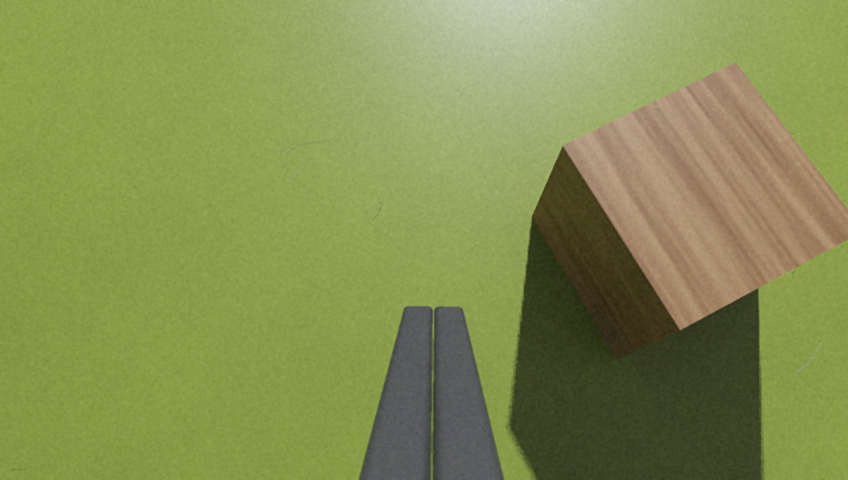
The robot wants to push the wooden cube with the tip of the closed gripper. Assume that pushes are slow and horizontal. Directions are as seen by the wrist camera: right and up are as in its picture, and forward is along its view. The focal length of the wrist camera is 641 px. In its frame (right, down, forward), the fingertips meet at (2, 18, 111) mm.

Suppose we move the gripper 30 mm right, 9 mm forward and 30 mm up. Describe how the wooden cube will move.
It slides, and turns clockwise by about 25° (seen from above).

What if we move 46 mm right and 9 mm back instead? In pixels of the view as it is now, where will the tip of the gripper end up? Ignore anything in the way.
(723, 347)

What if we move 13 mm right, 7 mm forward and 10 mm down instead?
(504, 390)
